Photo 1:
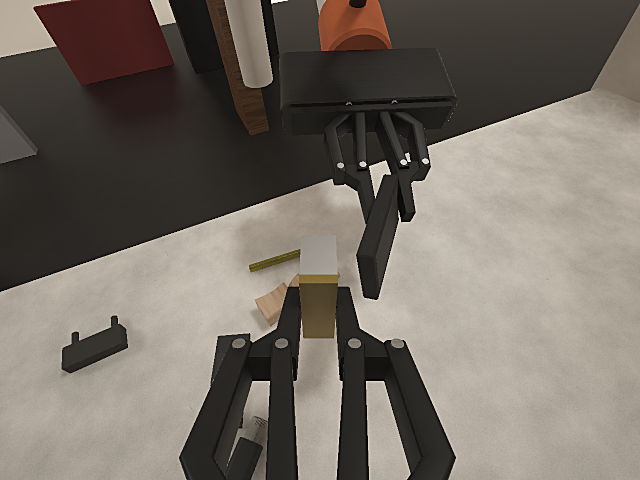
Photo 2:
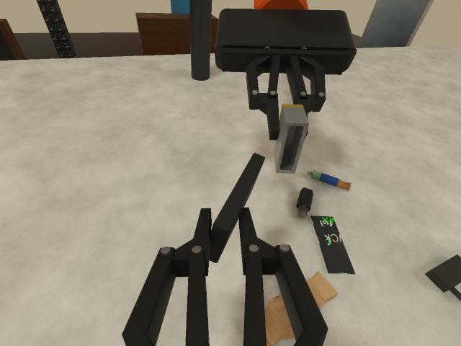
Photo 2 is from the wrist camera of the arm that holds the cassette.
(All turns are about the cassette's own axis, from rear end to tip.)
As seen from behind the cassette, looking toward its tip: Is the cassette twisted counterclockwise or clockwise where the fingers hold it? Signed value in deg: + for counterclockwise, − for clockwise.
-11.9
